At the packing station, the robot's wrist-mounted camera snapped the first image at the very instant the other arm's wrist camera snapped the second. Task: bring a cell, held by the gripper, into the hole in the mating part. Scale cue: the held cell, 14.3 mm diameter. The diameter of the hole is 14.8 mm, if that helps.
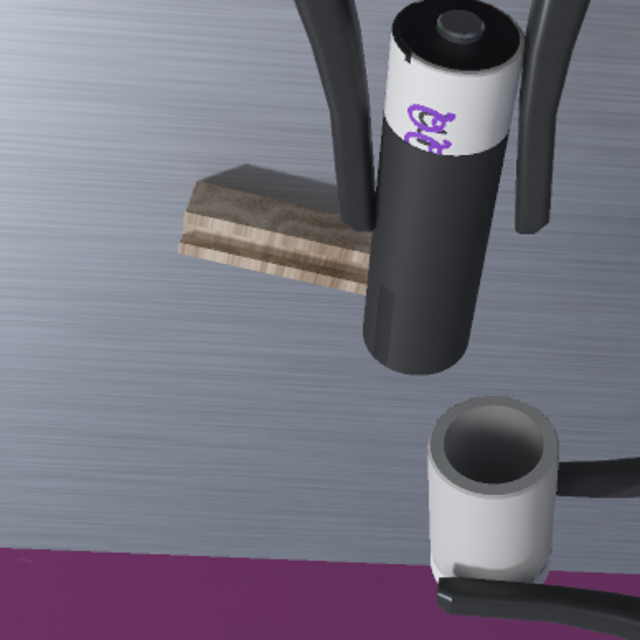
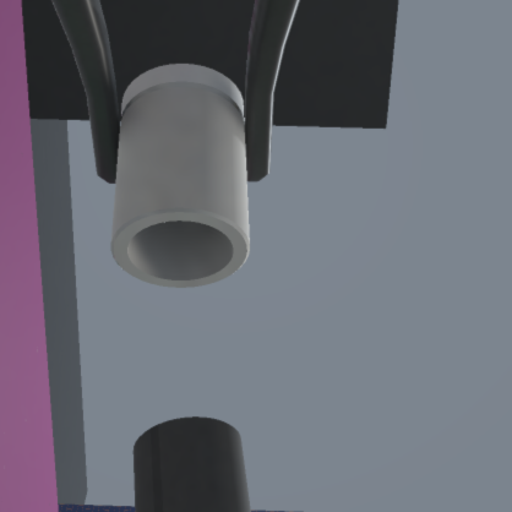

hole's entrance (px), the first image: x=493, y=443
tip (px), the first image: x=415, y=334
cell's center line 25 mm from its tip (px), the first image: x=435, y=201
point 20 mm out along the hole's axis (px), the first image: x=496, y=347
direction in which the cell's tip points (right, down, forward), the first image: [-0.15, 0.72, 0.68]
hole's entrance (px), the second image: x=180, y=252
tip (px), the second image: x=187, y=444
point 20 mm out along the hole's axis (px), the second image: x=178, y=385
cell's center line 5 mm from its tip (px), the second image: x=190, y=479
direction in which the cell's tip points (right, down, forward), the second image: [-0.12, -0.66, 0.74]
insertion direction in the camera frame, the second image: [-0.03, -0.75, 0.66]
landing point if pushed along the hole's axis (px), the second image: x=188, y=293
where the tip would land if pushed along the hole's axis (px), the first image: x=419, y=447
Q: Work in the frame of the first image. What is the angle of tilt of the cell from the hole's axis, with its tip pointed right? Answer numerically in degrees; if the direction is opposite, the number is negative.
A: -7
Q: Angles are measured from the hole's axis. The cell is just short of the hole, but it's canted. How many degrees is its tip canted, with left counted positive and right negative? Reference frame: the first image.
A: +7°
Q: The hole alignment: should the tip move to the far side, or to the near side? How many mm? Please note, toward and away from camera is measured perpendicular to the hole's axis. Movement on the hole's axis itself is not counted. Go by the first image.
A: 0.5 mm to the far side
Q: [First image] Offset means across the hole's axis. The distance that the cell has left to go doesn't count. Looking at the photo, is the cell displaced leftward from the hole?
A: Yes
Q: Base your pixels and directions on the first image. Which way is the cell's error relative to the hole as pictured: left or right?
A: Left
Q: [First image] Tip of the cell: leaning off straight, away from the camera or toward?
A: Away
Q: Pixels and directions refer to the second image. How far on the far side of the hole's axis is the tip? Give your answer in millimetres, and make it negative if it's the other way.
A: 10.8
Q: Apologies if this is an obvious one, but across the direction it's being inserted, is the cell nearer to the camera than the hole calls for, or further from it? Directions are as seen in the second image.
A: further
